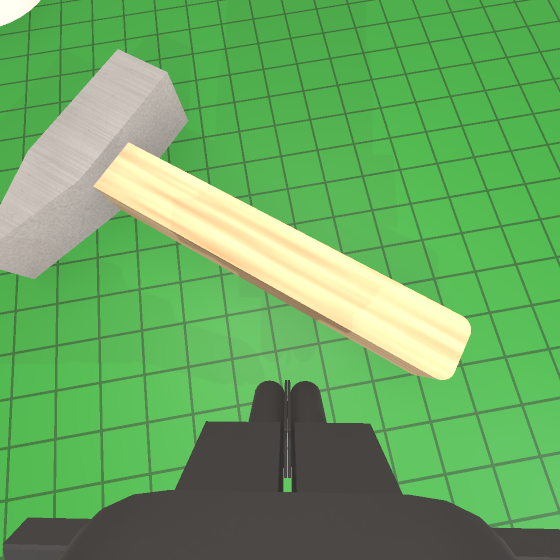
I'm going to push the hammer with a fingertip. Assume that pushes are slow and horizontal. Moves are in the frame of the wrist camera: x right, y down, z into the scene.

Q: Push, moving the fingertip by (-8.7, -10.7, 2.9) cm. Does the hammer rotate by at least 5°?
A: Yes

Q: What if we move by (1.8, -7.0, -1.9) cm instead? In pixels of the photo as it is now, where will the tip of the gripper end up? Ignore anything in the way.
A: (340, 221)

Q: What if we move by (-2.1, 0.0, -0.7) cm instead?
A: (234, 405)
